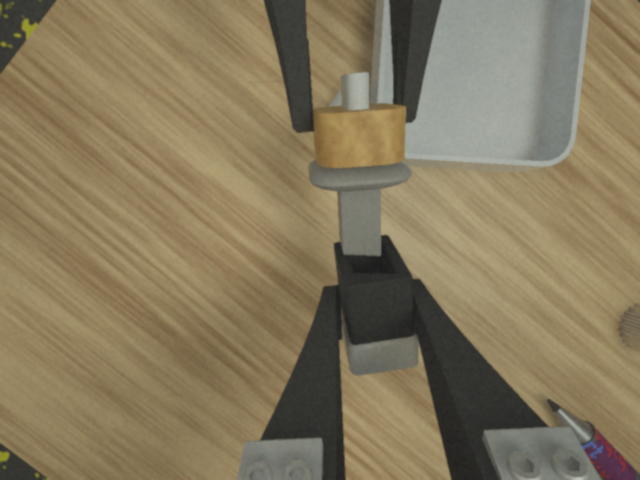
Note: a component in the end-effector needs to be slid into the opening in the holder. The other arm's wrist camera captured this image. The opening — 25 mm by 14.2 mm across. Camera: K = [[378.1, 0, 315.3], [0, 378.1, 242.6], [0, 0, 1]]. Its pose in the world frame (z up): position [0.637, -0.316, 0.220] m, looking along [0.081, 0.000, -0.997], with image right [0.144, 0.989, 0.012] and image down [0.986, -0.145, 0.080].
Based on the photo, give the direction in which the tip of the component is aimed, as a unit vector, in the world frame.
[0.95, -0.07, -0.31]

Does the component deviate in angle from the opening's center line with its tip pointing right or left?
Left

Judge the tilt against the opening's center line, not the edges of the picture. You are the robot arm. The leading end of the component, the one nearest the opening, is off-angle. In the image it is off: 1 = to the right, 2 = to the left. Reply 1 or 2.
2

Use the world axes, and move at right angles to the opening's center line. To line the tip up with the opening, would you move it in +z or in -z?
+z

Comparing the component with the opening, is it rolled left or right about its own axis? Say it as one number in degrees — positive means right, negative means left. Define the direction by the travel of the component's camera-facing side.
-1

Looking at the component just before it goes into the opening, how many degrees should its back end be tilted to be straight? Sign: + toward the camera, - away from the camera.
+4°

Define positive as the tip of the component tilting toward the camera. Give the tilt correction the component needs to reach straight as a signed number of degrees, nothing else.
-4

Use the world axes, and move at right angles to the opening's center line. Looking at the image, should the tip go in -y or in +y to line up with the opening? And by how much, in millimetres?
+y, 2.8 mm

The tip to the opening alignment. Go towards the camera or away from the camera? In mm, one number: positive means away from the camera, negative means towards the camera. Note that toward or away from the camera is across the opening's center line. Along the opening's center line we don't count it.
-5.9

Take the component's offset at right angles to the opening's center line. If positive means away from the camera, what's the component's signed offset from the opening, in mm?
+5.9 mm

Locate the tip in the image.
(358, 245)

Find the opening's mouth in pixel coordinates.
(368, 257)

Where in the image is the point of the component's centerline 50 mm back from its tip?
(354, 105)

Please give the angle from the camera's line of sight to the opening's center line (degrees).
61°

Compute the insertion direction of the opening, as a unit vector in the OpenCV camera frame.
[0.13, 0.89, 0.44]

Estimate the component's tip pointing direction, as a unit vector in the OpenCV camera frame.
[0.07, 0.92, 0.38]

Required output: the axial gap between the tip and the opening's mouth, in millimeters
2.5 mm

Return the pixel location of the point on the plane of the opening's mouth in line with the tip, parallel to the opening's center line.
(358, 250)
